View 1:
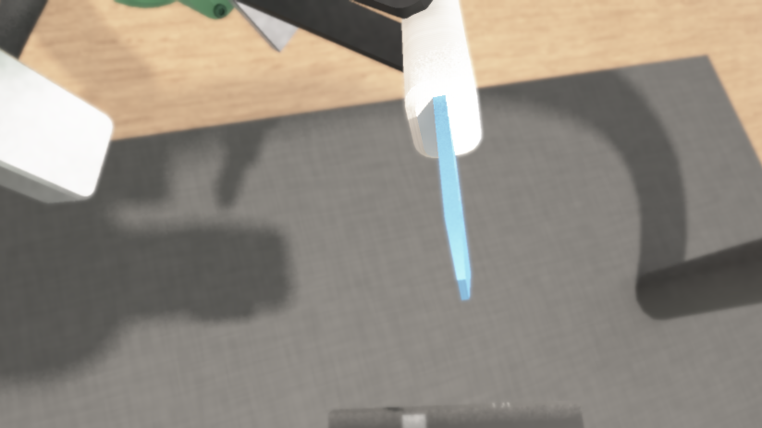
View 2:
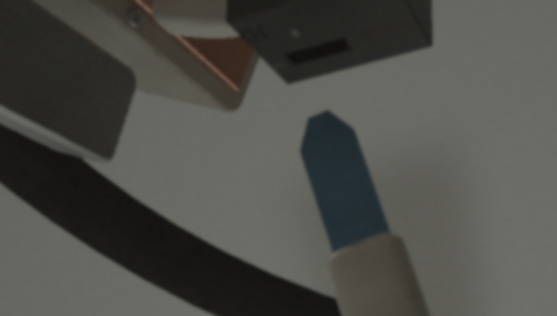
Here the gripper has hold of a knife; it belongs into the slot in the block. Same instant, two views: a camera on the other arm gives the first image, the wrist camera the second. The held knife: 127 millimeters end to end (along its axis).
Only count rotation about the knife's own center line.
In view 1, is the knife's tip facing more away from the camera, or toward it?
Toward
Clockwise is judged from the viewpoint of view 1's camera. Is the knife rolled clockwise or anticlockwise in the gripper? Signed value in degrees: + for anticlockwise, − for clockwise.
-11.3
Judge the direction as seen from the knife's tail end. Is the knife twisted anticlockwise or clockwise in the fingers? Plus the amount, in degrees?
Anticlockwise, 11.3°
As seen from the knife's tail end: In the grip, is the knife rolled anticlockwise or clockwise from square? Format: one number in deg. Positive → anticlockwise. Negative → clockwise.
11.3
